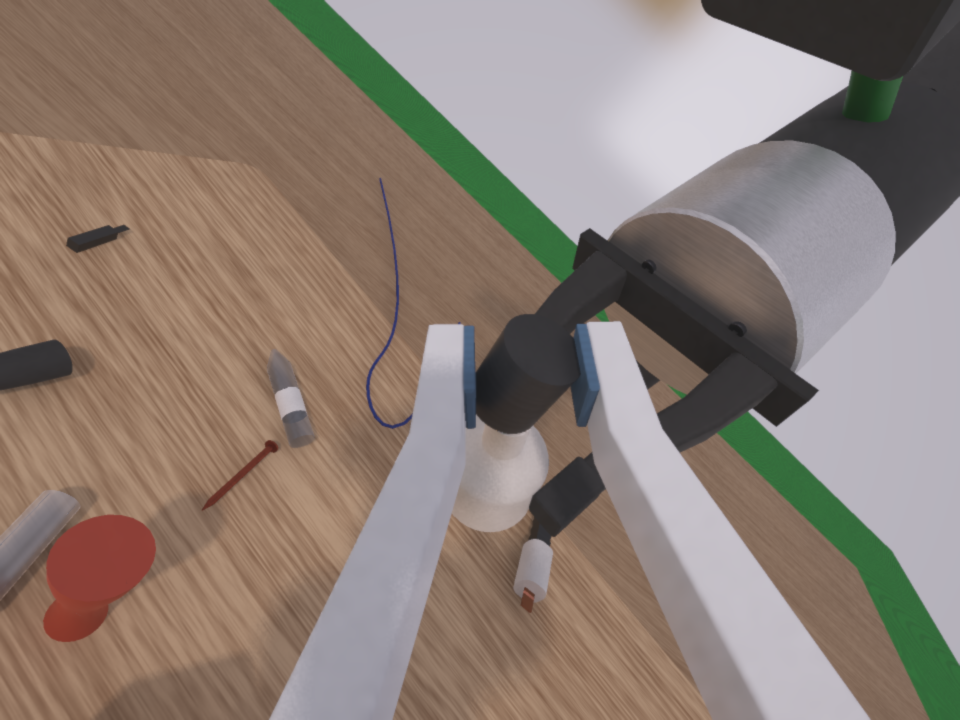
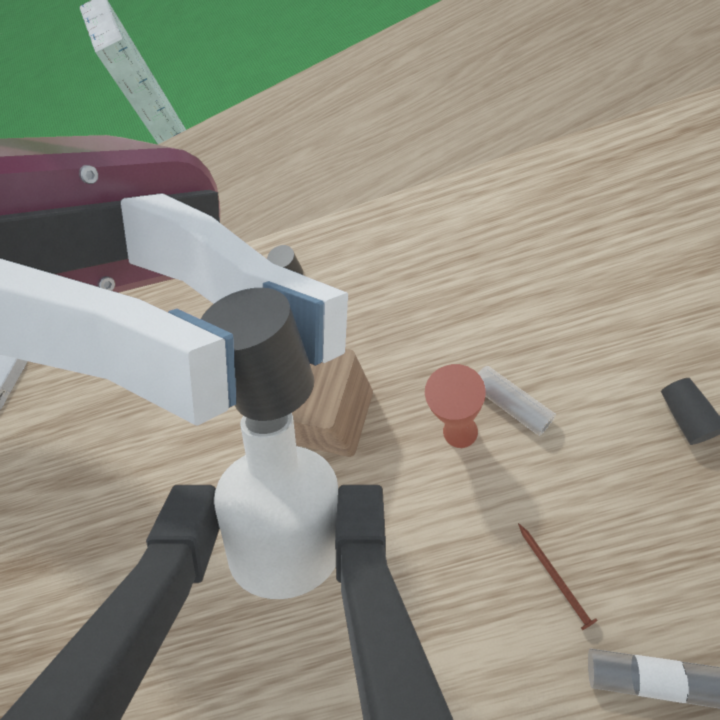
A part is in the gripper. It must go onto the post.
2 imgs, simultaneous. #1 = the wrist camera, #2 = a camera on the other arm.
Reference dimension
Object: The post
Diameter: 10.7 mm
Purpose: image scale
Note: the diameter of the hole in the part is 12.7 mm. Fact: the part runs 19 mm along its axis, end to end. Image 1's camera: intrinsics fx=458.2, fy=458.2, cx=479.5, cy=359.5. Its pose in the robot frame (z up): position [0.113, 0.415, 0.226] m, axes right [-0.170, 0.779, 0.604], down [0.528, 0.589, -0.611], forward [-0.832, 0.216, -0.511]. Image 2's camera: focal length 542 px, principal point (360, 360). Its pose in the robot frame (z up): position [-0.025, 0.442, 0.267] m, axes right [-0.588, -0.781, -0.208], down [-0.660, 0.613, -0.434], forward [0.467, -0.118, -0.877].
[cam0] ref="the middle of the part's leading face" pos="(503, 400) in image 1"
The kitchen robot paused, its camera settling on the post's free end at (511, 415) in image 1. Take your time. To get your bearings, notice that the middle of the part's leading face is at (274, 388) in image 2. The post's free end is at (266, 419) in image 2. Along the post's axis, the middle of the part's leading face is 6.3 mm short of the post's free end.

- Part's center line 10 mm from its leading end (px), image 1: (523, 374)
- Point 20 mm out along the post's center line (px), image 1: (529, 363)
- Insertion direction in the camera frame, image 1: [-0.12, 0.61, 0.78]
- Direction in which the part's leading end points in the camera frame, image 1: [-0.37, 0.58, 0.73]
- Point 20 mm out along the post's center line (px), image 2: (254, 336)
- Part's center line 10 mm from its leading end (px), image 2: (259, 353)
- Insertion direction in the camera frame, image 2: [0.02, 0.84, 0.55]
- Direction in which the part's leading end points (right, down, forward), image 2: [0.17, 0.70, 0.70]
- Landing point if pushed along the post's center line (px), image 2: (277, 413)
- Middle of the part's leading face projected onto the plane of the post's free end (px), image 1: (499, 414)
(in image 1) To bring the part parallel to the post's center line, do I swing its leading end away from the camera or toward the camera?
Away
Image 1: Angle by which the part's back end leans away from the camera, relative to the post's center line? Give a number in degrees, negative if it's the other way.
5
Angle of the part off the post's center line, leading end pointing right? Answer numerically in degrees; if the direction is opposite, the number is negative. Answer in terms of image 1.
-14
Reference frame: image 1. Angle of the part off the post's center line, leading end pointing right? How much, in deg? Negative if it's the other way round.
-14
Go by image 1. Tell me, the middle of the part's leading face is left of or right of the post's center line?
Left
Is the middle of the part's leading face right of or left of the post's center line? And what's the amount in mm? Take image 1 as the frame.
3 mm left
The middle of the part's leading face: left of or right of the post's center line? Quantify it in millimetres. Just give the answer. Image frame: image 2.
2 mm right
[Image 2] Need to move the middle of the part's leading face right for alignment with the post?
No
